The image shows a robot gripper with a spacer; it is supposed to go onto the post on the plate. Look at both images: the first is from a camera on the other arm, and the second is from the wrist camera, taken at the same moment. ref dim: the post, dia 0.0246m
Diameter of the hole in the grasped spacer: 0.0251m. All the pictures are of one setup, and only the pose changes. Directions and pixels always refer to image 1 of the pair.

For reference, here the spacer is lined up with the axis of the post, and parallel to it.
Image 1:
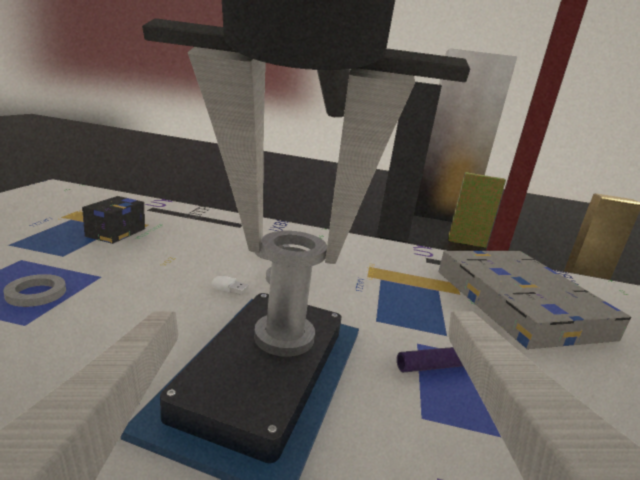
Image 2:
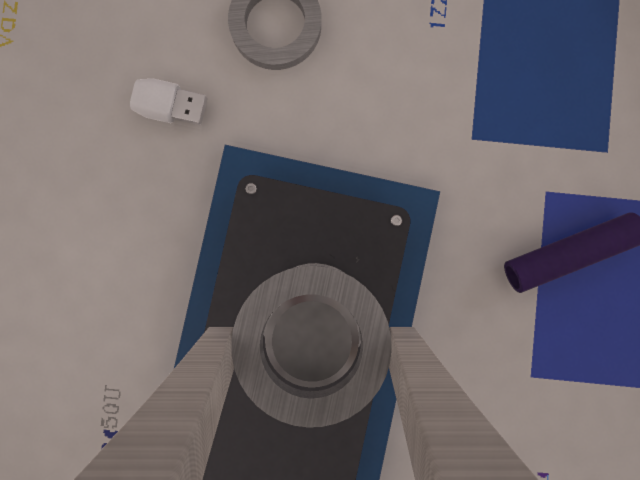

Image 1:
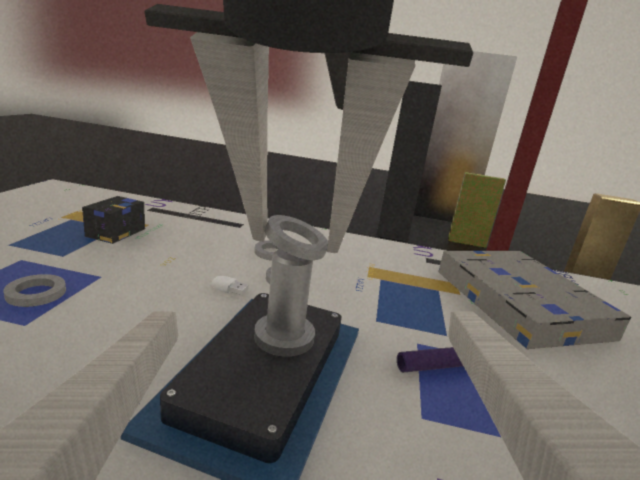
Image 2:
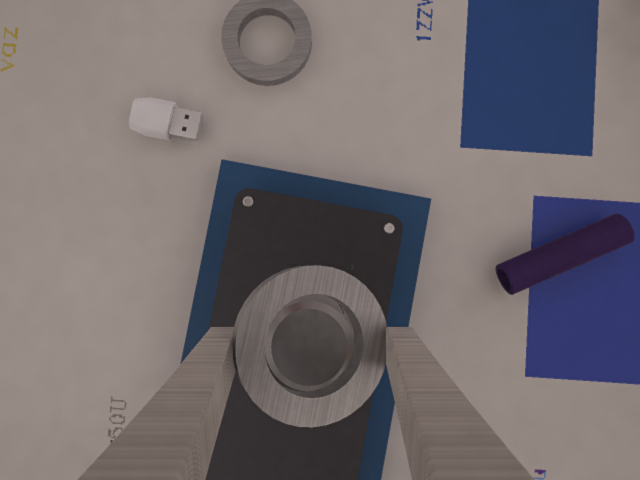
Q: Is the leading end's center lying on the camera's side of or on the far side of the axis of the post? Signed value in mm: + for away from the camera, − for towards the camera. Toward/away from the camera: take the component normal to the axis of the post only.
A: +2.5
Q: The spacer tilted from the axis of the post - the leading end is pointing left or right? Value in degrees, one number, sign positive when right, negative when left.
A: -17.5

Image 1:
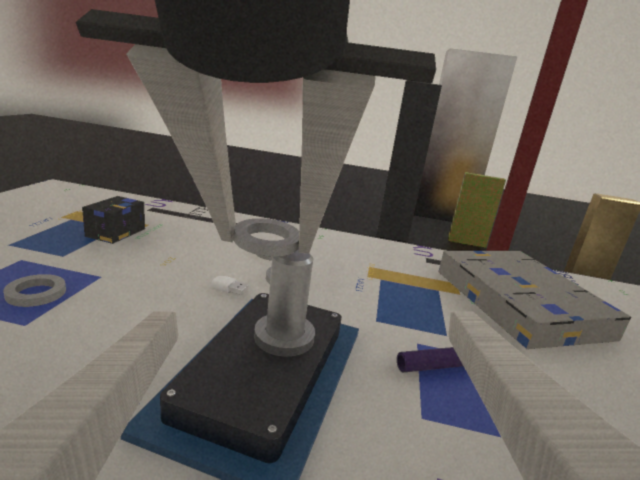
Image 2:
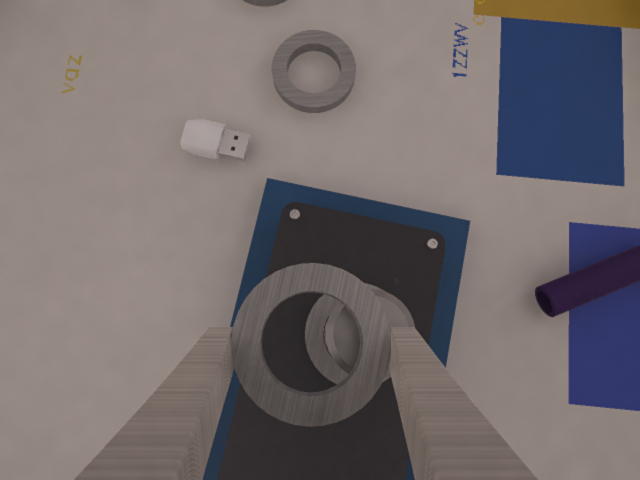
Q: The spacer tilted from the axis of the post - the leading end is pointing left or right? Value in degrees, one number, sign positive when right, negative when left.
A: -2.4
